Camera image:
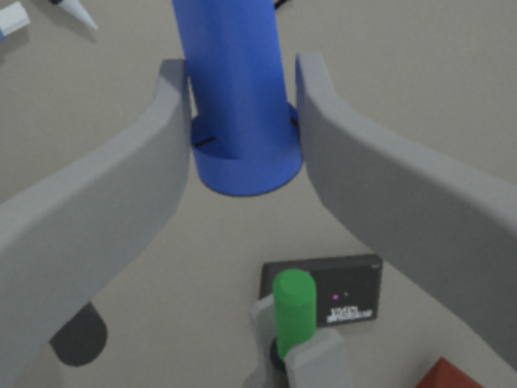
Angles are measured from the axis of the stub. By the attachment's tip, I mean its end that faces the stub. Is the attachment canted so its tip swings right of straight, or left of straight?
Right

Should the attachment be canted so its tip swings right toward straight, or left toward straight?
Left

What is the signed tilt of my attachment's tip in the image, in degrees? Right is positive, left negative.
4°

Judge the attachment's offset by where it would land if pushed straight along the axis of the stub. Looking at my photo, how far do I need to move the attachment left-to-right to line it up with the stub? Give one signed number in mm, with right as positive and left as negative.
+7.4 mm

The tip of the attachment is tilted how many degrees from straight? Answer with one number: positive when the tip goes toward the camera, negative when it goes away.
+6°

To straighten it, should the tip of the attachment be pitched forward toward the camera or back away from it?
The tip should be pitched back away from the camera.

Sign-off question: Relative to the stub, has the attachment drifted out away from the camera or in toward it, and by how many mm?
In toward the camera, 8.5 mm

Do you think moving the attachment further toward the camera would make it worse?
Yes
